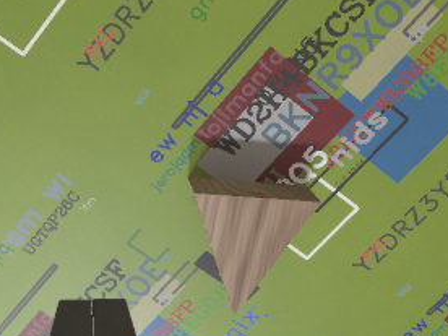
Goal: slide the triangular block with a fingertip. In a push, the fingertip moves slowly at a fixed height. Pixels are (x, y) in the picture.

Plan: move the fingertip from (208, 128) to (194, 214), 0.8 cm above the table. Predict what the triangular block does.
It slides, and turns counterclockwise by about 35° (seen from above).
